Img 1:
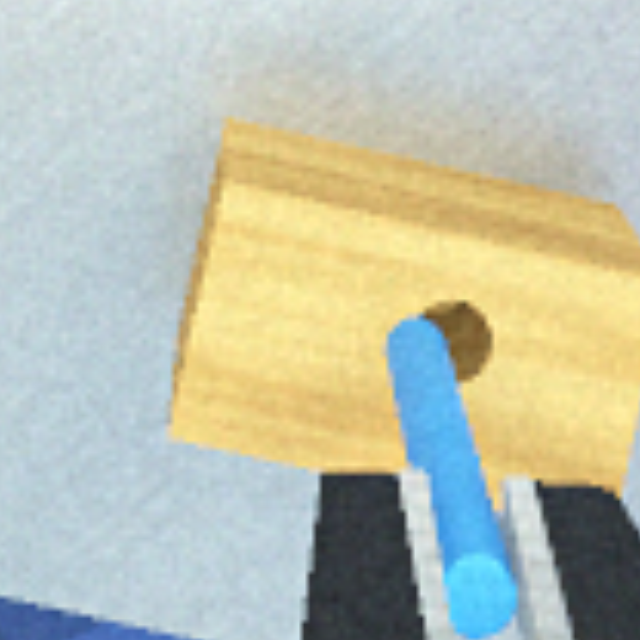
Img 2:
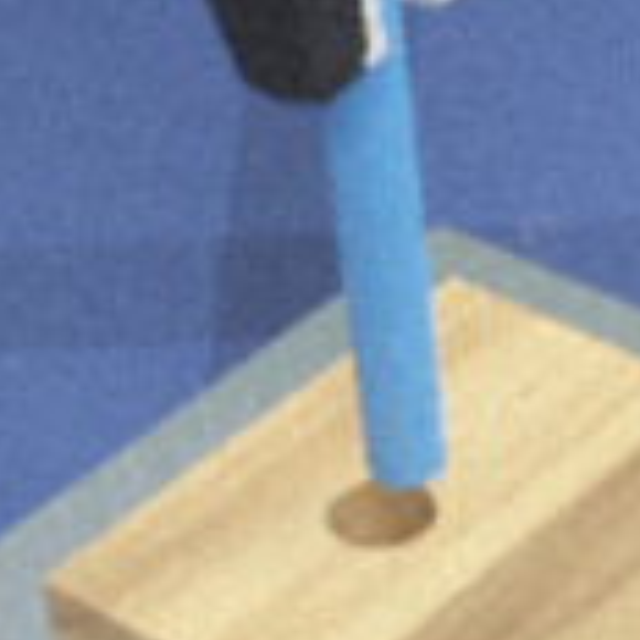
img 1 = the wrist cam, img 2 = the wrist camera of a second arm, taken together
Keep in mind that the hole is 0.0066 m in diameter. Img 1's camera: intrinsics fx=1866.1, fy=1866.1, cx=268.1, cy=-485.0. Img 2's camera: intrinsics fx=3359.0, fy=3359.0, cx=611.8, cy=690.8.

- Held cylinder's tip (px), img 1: (415, 347)
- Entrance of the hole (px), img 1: (451, 342)
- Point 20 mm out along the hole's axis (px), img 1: (485, 455)
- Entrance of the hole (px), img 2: (381, 513)
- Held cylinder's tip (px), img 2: (406, 465)
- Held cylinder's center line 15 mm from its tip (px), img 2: (382, 251)
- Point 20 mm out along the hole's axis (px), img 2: (345, 224)
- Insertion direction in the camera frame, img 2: [0.05, 0.74, 0.67]
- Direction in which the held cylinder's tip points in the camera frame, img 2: [0.05, 0.74, 0.67]
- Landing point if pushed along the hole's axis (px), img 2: (408, 484)
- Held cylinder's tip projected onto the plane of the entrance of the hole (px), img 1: (413, 340)

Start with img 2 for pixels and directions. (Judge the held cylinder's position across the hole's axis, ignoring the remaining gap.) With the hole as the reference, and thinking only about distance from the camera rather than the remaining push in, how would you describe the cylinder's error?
Further from the camera than the target

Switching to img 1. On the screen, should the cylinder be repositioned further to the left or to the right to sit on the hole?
It should be repositioned further to the right.
